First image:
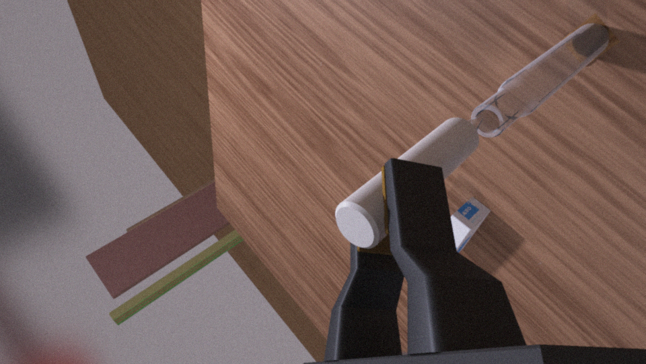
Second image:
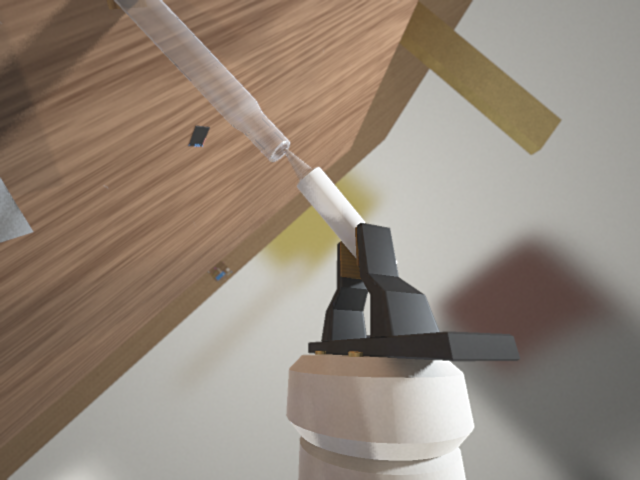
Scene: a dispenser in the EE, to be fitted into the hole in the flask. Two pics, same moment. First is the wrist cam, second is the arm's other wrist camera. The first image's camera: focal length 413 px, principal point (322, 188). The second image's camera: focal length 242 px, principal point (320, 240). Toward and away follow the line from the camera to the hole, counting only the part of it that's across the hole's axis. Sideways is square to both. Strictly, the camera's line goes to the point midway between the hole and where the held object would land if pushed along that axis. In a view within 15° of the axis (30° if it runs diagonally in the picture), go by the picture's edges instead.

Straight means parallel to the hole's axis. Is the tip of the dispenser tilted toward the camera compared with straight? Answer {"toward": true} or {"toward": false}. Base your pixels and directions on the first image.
{"toward": false}
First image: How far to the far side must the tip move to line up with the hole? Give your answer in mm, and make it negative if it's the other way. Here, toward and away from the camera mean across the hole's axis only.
-0.9
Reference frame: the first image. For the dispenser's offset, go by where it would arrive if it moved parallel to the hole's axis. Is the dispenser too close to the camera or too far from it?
Too far
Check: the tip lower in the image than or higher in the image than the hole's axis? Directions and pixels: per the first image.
Higher
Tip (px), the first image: (480, 118)
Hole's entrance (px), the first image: (487, 121)
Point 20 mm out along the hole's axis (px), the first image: (459, 143)
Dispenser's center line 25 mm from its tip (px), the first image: (449, 145)
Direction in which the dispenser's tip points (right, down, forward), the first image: [0.66, -0.47, 0.59]
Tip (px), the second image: (284, 149)
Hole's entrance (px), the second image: (280, 152)
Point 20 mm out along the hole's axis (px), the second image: (308, 182)
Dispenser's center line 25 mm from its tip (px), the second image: (317, 188)
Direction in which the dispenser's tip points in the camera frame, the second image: [-0.64, -0.77, -0.03]
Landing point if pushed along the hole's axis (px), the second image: (284, 148)
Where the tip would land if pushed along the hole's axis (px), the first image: (481, 117)
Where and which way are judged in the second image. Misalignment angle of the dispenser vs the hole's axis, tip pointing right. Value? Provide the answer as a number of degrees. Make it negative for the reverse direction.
4
